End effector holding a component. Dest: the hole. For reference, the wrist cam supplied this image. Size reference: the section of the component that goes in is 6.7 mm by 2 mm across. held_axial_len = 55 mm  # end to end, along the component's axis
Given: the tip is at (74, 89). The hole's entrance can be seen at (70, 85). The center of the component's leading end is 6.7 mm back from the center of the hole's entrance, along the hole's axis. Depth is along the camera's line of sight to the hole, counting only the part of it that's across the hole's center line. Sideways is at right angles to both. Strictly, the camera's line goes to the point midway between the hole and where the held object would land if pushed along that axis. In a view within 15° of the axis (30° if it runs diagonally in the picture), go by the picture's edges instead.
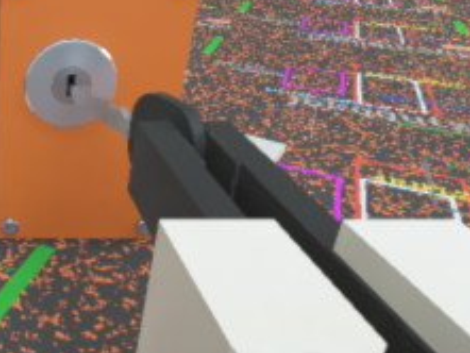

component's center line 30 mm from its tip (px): (131, 125)
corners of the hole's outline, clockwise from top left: (67, 74), (76, 74), (74, 96), (65, 96)
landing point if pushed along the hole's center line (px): (70, 81)
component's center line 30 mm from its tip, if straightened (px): (94, 128)

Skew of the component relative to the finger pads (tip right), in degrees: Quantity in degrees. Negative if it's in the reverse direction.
-19

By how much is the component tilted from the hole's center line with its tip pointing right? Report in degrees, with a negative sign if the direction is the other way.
-16

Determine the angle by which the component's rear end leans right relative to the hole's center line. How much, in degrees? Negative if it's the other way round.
16

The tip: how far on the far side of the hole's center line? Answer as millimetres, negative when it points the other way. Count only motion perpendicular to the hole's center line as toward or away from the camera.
-1

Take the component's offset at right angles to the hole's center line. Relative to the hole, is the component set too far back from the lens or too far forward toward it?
Too far forward toward the lens, 1 mm.

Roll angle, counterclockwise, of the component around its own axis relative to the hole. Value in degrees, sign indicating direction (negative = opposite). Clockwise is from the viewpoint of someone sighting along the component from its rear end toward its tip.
0
